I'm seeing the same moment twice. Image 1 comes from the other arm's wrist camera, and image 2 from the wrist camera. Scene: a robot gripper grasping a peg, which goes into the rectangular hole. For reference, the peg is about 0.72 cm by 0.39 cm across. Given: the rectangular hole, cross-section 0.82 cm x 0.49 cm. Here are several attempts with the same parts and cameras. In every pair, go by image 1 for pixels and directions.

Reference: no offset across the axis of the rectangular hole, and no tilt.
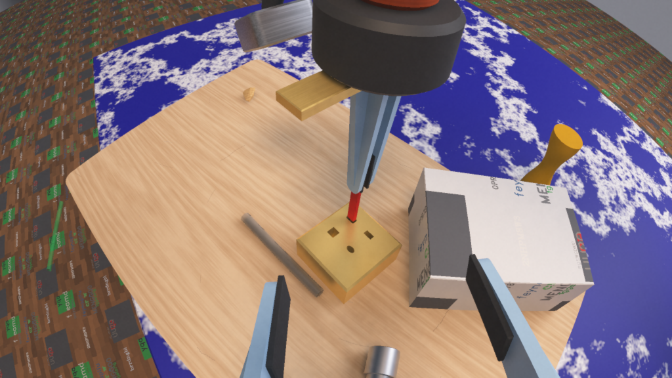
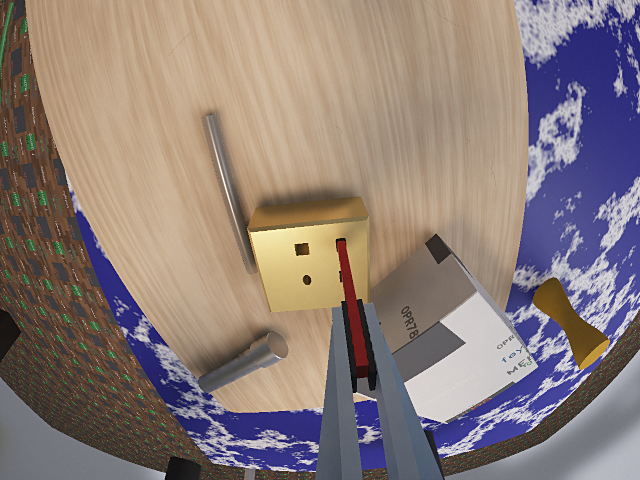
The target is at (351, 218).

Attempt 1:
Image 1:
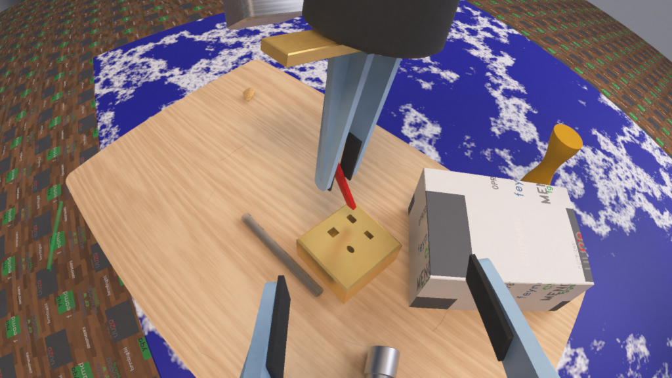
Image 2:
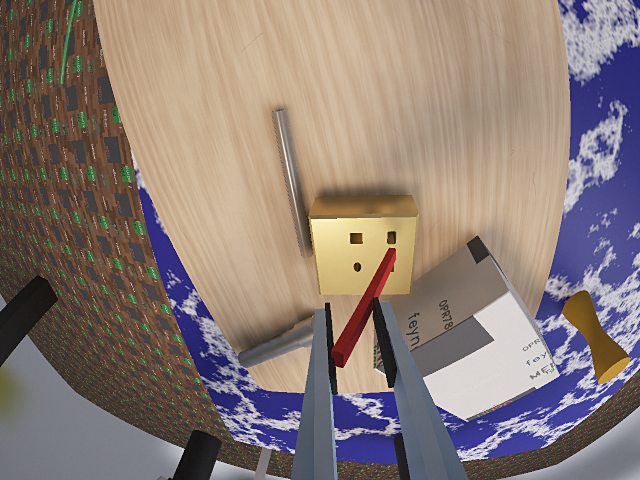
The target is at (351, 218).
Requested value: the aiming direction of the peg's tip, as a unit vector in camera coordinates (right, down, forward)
[0.23, 0.51, 0.83]

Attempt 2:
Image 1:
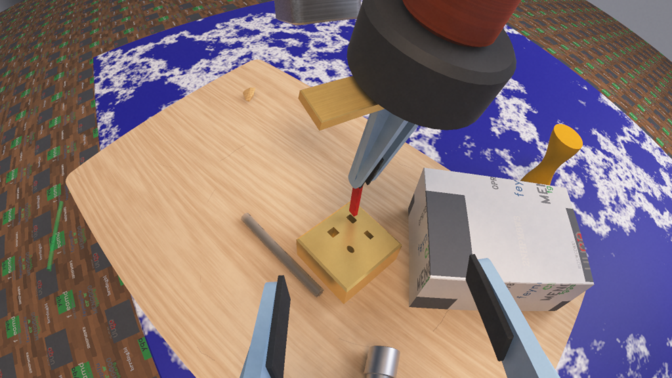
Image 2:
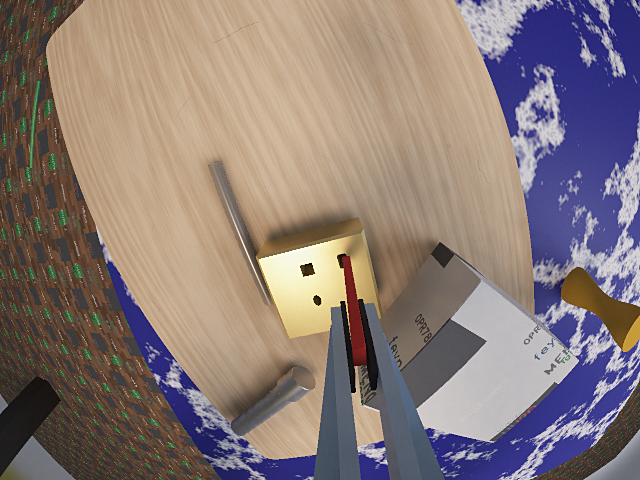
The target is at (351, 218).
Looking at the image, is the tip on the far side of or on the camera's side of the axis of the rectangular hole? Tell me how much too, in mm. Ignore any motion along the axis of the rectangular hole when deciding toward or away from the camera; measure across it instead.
2.1 mm to the far side
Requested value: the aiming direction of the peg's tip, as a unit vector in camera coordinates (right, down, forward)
[-0.06, 0.61, 0.79]

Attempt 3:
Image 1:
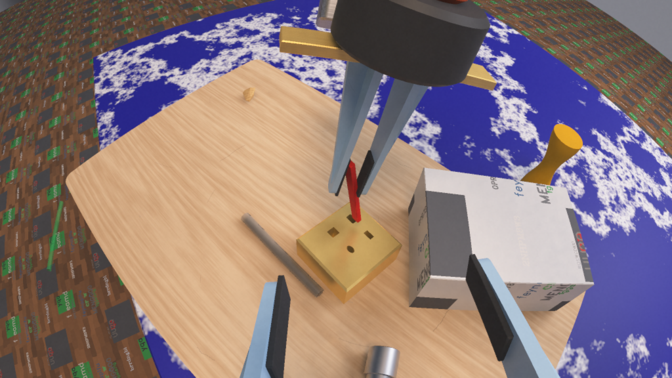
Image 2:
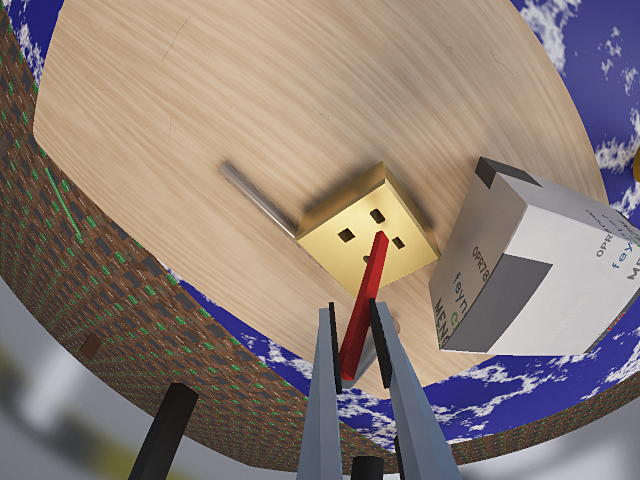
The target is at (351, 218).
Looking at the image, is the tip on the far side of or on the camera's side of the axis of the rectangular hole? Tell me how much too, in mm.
4.9 mm to the camera's side
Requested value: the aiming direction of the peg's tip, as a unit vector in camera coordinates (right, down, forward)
[0.11, 0.54, 0.84]

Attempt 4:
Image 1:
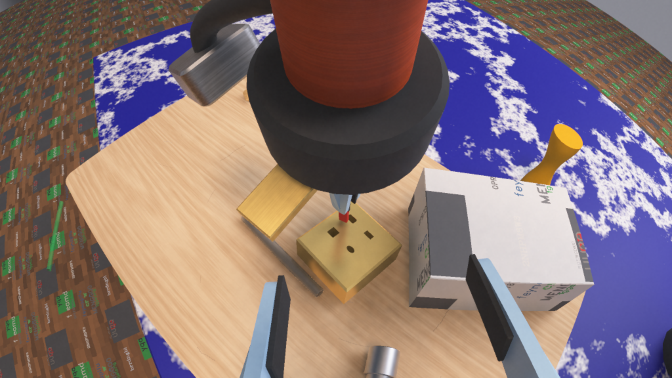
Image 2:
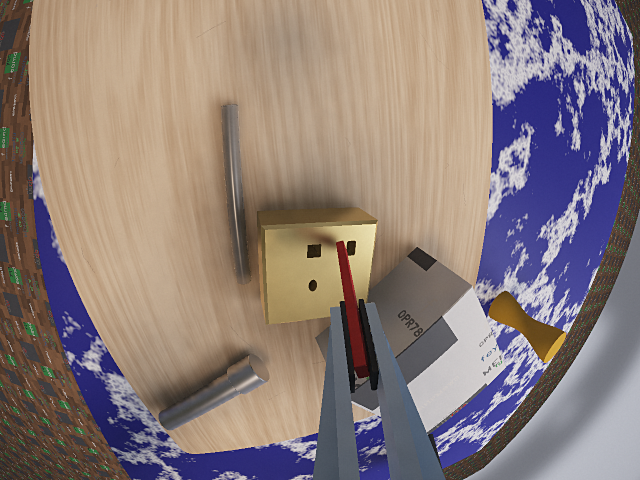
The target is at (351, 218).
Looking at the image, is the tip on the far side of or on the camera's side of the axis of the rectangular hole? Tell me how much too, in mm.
3.6 mm to the camera's side
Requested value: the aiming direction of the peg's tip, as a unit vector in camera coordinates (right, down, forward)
[0.02, 0.37, 0.93]
